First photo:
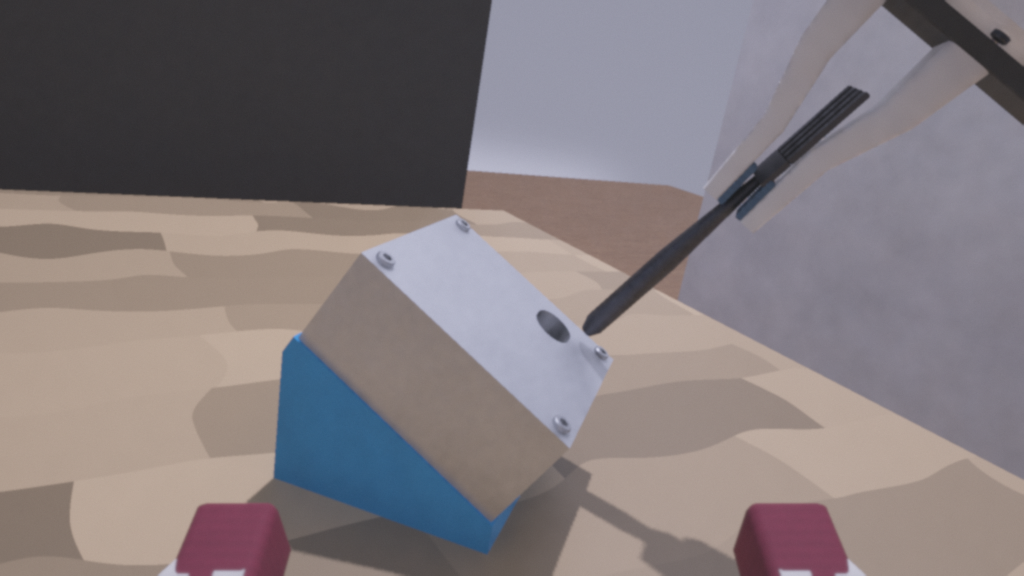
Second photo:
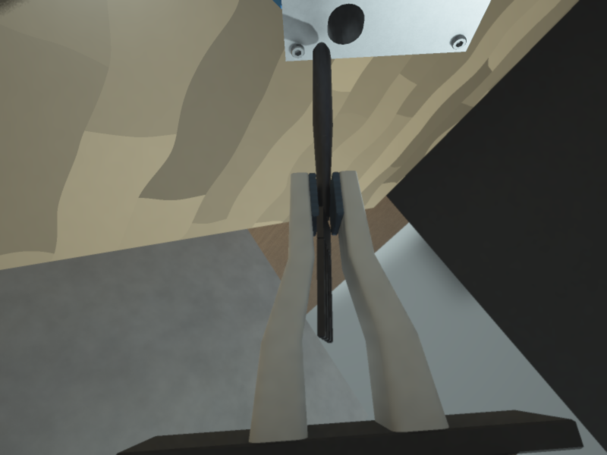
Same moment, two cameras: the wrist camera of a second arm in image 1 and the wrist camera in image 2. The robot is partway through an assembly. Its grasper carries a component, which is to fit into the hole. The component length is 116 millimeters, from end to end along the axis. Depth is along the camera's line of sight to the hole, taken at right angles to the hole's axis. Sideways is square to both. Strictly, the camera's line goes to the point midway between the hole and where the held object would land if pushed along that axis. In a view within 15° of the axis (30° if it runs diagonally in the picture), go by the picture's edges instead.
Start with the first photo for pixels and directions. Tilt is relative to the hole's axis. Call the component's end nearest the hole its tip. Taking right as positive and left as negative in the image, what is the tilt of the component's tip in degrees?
-4.1°

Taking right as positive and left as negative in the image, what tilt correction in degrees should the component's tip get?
4.1°

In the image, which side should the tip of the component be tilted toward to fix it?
Right

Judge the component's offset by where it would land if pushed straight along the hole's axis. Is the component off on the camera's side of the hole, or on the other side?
the other side

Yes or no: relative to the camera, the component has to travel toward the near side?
Yes

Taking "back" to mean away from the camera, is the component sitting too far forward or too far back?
too far back

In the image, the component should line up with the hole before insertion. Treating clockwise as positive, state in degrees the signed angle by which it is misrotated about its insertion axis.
-10.6°

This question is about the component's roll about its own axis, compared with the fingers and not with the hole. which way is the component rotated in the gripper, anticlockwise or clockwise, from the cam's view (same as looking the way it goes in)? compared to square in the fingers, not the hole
anticlockwise

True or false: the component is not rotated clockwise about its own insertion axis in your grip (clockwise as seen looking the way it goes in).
True

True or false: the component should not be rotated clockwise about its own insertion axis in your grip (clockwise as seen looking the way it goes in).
False

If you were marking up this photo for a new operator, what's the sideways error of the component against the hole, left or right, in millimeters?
Right, 9.6 mm

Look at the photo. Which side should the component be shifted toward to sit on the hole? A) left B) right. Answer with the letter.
A

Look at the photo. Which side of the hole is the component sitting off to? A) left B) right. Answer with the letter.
B
